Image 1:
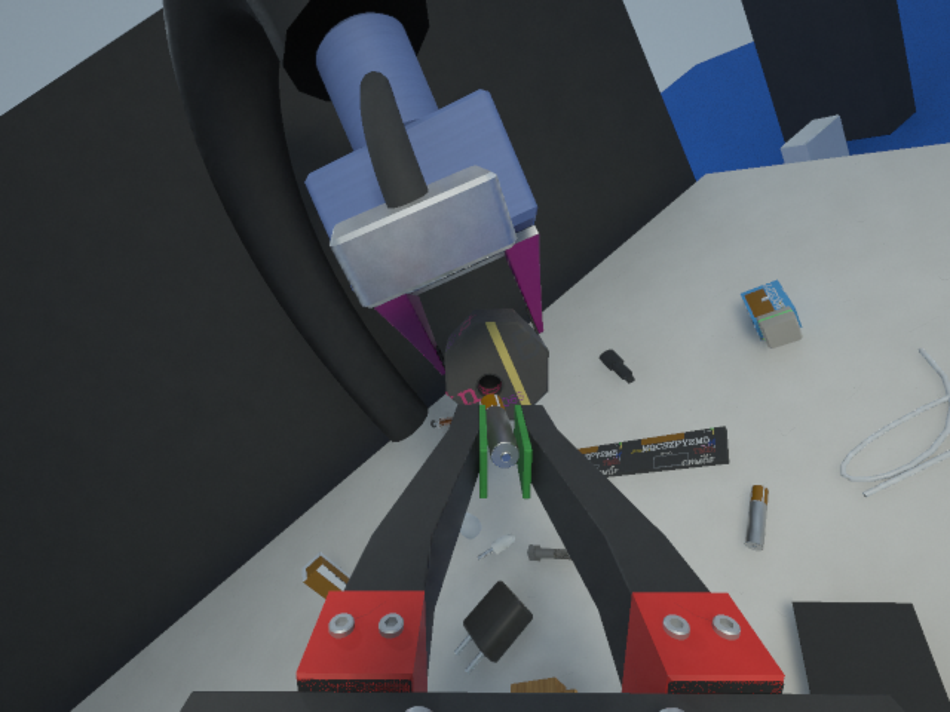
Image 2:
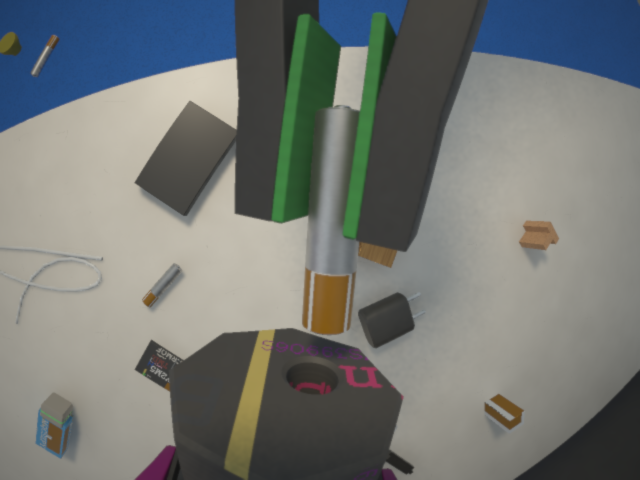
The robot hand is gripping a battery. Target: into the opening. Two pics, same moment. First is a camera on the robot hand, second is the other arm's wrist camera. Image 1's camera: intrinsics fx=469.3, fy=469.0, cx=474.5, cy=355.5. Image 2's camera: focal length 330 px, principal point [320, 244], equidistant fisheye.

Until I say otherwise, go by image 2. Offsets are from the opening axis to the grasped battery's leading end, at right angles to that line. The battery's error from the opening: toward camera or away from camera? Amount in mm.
Away from camera, 4 mm.
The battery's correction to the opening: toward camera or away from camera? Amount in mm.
Toward camera, 4 mm.
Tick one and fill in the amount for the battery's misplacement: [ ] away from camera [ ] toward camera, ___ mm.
Away from camera, 4 mm
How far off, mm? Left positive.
-1 mm
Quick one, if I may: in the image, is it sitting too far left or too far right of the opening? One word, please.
right
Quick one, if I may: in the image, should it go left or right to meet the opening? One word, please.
left
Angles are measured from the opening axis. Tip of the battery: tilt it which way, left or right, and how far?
4° to the left
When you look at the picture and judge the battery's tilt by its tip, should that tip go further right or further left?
The tip should go further left.
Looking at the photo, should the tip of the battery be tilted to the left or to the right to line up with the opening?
To the left.
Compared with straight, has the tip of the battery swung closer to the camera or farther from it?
closer
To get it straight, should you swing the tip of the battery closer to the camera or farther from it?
farther
